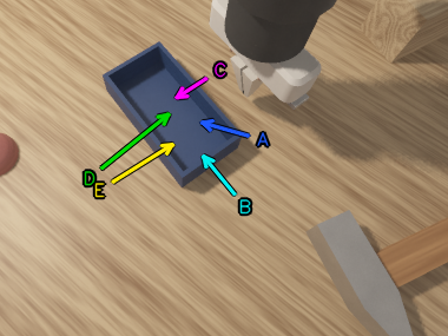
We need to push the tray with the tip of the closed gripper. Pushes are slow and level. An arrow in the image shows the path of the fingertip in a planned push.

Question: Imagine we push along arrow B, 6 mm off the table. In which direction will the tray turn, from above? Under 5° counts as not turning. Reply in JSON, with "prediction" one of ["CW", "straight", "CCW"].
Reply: {"prediction": "straight"}
